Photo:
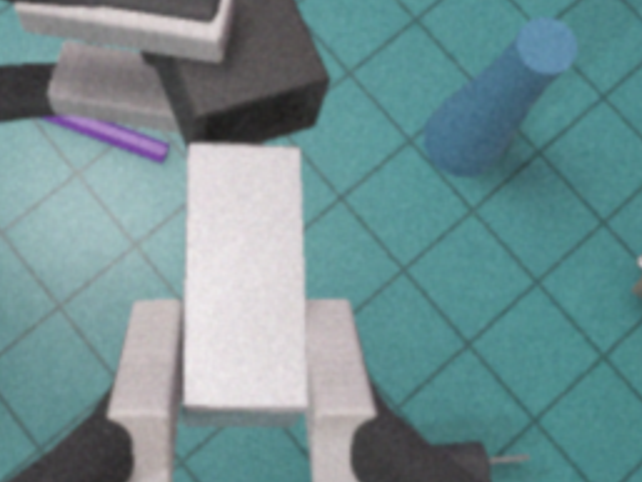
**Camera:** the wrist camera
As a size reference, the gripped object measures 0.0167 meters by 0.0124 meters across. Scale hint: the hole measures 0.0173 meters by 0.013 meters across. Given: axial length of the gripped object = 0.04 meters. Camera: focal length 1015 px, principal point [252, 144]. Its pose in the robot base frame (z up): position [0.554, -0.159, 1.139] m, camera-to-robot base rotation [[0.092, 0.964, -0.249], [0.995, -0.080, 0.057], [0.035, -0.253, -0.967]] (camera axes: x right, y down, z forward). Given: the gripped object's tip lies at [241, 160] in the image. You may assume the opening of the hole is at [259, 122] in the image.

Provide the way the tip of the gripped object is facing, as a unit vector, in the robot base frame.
[-0.98, 0.09, -0.20]
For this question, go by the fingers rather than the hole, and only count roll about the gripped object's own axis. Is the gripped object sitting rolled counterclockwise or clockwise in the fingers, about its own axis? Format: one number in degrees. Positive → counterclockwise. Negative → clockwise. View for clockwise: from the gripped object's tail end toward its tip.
-5
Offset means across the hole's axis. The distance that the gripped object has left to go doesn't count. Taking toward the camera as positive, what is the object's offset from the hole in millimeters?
1.8 mm
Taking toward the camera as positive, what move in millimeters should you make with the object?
-1.8 mm
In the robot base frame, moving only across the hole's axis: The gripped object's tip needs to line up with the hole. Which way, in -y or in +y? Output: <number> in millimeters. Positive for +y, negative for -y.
5.0
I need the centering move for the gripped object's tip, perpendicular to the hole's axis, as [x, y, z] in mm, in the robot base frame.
[-1.2, 5.0, -1.1]
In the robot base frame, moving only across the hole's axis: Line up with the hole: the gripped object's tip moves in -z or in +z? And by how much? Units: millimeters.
-z, 1.1 mm
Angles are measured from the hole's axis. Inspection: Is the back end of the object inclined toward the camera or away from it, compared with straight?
The back end is inclined 6° toward the camera.
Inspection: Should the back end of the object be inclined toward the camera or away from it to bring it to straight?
The back end should be inclined 6° away from the camera.
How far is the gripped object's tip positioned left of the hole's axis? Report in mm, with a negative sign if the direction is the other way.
4.9
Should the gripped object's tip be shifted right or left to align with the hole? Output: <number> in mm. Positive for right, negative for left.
4.9
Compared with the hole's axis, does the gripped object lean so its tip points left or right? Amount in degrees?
right, 19°
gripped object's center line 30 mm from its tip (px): [241, 349]
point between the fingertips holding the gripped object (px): [241, 333]
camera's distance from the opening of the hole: 16.3 cm
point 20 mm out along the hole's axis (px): [305, 233]
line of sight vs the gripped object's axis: 65°
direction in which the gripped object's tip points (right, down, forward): [-0.01, -0.90, 0.44]
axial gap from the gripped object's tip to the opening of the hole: 5.6 mm
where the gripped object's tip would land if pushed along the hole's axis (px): [228, 129]
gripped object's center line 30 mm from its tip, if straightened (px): [312, 338]
